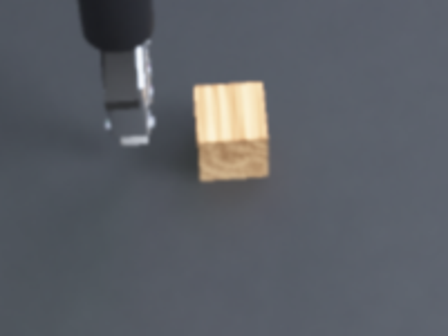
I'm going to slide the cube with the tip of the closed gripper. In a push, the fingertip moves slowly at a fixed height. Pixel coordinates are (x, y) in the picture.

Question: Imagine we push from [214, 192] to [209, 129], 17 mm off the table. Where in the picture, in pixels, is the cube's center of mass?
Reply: [231, 131]

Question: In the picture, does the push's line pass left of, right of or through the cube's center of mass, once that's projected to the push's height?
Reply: Left of it

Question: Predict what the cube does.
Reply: It slides, and turns clockwise by about 30° (seen from above).
